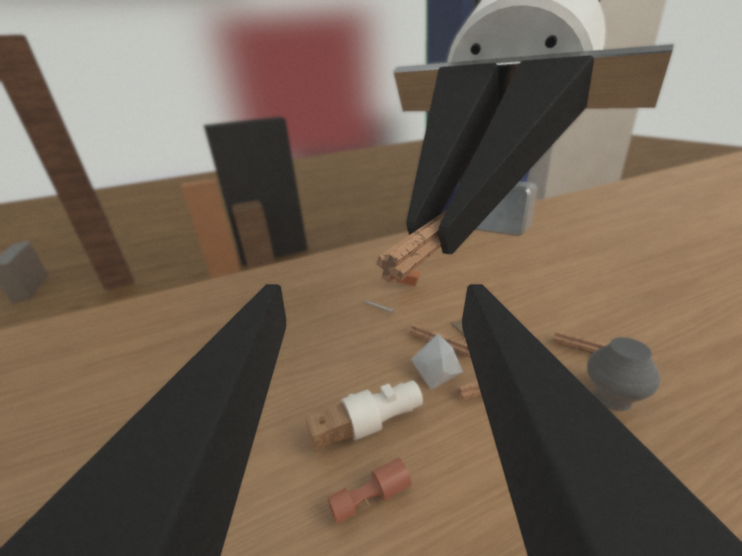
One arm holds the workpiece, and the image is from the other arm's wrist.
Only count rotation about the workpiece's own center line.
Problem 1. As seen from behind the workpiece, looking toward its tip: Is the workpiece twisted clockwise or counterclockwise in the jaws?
counterclockwise
